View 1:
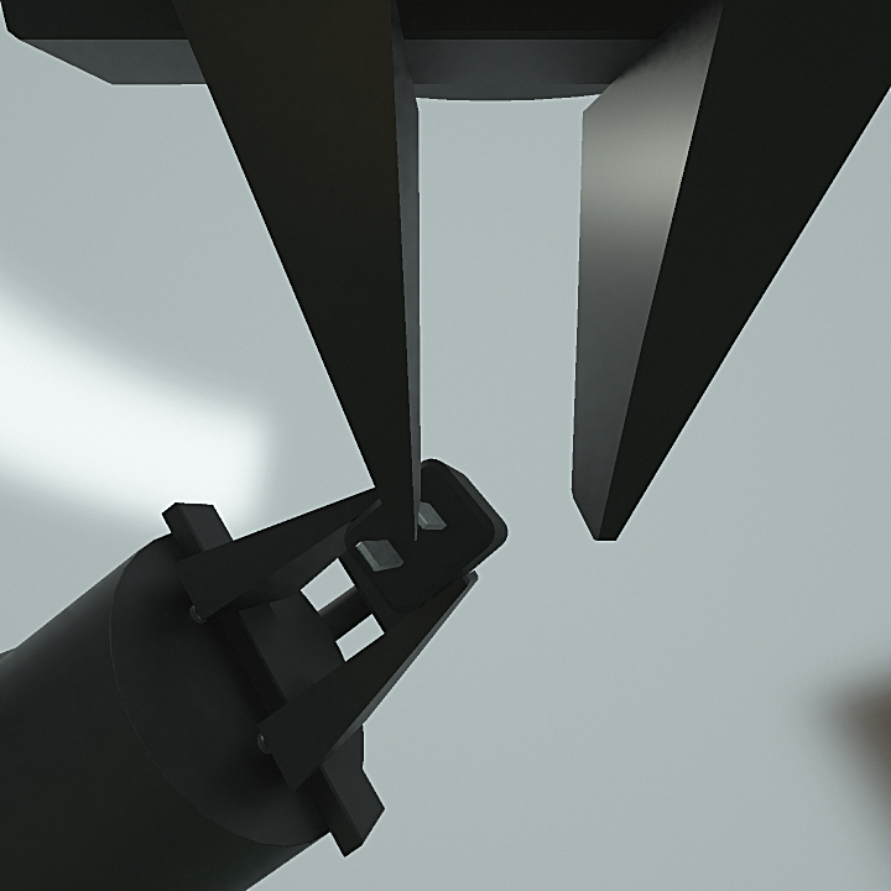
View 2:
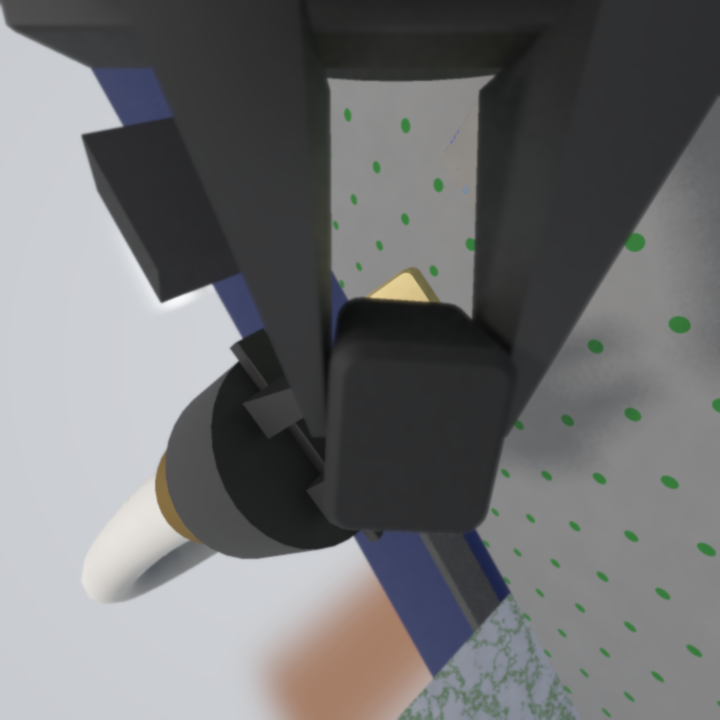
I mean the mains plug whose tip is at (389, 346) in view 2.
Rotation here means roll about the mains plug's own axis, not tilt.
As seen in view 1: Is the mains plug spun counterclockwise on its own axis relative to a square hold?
Yes
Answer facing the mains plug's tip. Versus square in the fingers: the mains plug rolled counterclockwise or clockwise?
Counterclockwise
